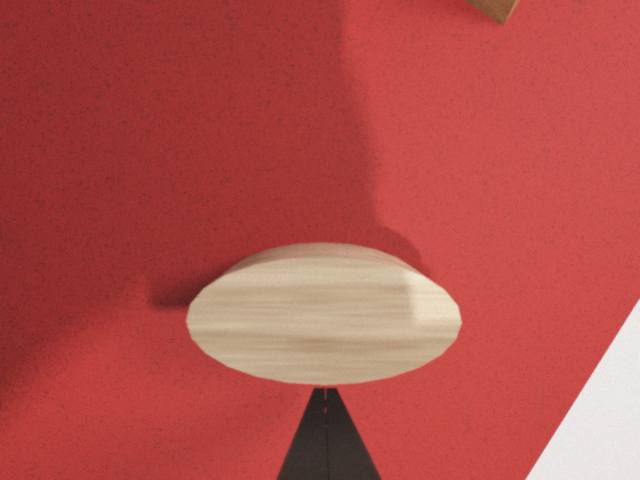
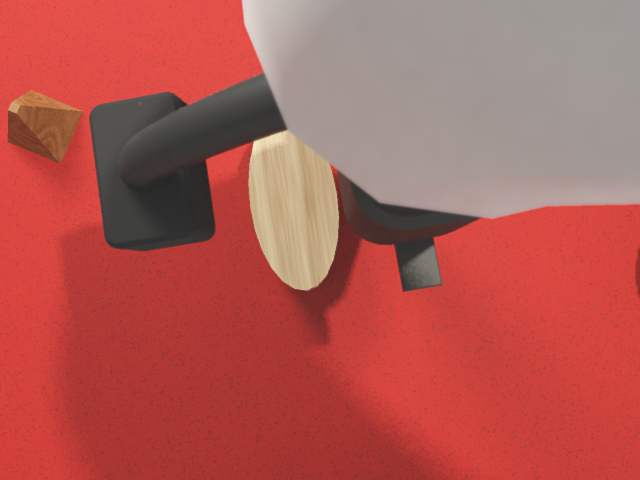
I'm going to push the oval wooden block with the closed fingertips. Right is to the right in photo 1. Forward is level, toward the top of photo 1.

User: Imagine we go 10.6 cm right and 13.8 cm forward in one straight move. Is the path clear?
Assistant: No.
